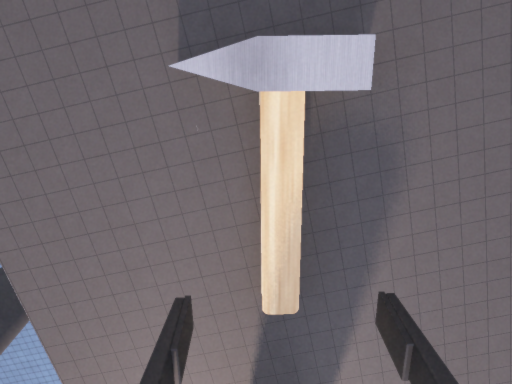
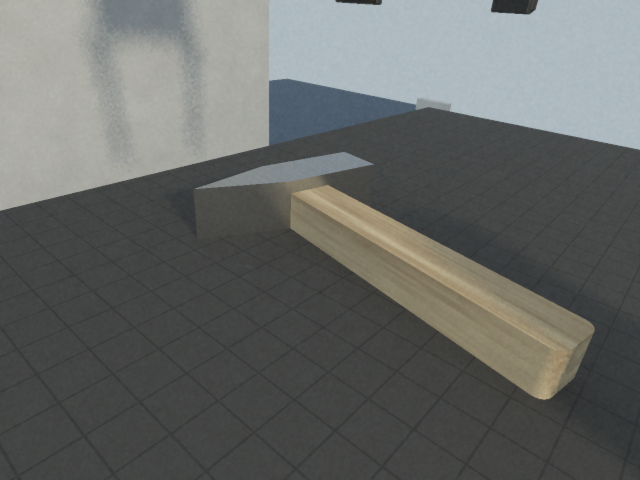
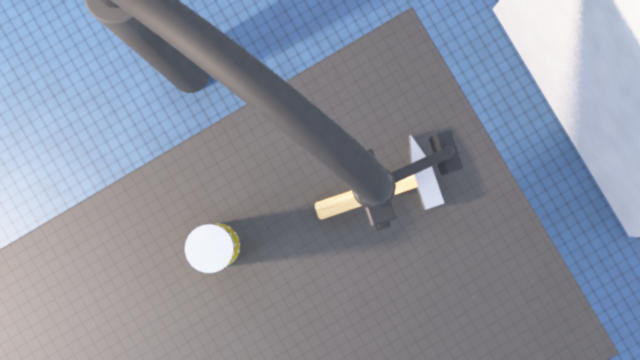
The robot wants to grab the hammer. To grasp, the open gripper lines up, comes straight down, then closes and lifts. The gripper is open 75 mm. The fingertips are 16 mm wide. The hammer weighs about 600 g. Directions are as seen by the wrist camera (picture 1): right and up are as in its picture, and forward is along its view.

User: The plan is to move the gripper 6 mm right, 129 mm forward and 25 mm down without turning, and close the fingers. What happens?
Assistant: It swings in the fingers, since they grip too far from its center of mass.

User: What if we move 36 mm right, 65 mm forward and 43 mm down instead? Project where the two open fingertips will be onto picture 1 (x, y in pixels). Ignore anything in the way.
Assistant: (273, 350) and (403, 347)

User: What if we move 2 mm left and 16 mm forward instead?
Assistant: (194, 299) and (361, 296)

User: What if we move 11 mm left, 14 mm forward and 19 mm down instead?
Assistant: (173, 342) and (342, 338)
